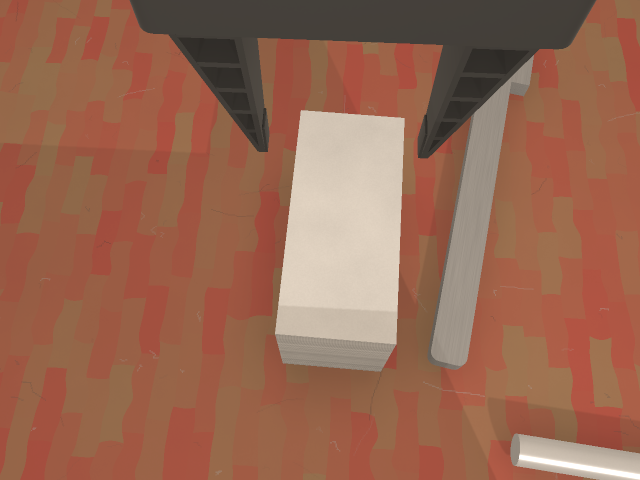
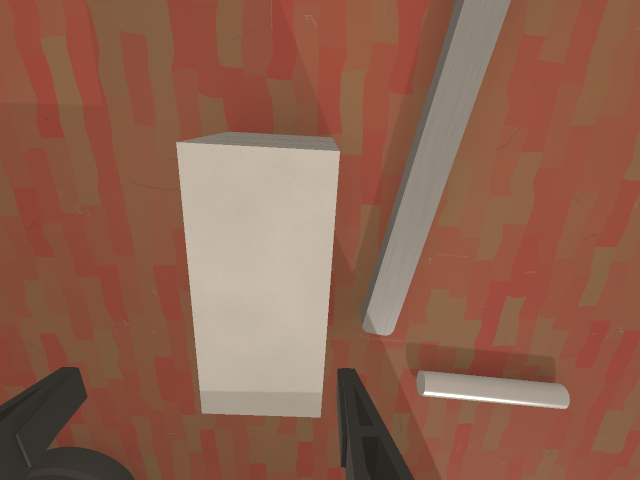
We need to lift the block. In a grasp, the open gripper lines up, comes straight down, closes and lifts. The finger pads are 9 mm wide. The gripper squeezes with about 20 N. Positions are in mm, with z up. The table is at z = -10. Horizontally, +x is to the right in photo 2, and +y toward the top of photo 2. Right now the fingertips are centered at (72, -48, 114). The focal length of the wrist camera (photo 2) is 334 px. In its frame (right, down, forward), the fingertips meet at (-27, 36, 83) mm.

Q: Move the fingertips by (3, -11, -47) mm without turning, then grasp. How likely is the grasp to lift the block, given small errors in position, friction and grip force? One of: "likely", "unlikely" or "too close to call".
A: unlikely
